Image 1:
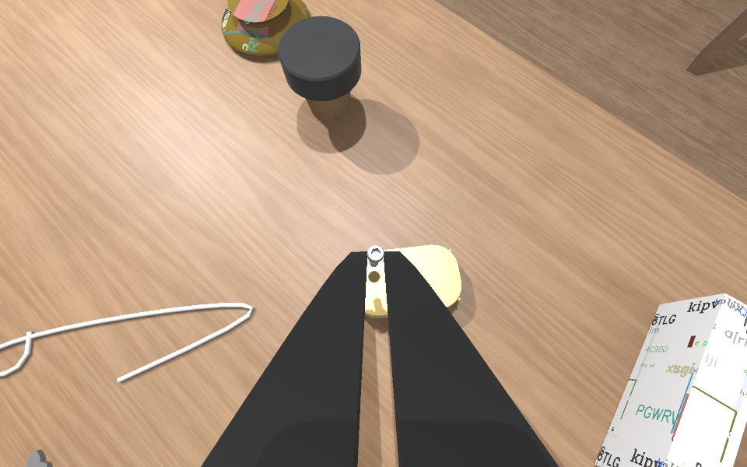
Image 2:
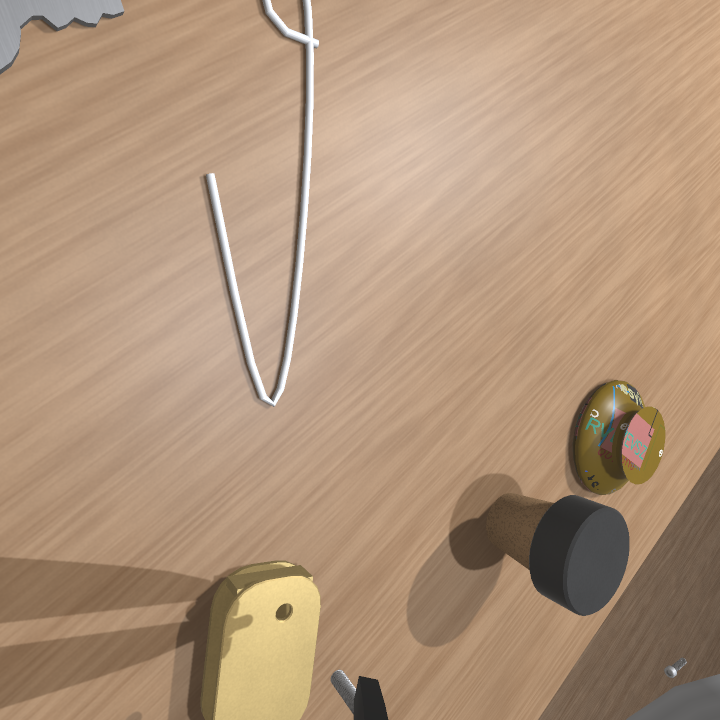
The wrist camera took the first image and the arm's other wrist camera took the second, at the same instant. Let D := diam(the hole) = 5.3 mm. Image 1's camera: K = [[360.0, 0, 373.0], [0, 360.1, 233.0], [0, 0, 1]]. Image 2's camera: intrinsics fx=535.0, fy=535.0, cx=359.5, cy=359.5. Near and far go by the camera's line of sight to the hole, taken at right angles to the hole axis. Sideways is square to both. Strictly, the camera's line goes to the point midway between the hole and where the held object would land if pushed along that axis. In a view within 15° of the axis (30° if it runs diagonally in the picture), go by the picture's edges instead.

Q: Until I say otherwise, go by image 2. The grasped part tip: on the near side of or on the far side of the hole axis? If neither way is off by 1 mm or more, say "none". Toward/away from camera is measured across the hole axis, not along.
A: none
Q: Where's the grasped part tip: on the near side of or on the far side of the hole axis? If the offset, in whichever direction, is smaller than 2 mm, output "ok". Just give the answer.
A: ok
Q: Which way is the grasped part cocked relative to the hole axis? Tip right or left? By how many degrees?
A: 4.0 degrees right
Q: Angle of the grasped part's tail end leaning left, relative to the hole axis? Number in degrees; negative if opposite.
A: 4.0
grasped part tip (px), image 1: (373, 262)
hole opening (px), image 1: (374, 276)
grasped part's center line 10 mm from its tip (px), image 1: (374, 257)
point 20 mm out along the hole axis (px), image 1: (373, 267)
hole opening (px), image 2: (284, 612)
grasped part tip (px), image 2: (336, 676)
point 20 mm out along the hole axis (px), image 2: (315, 648)
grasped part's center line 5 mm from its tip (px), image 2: (346, 689)
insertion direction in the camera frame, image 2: [-0.55, -0.11, 0.83]
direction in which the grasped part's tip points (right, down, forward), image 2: [-0.50, -0.14, 0.85]
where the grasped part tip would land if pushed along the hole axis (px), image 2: (282, 612)
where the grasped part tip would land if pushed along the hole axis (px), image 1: (374, 278)
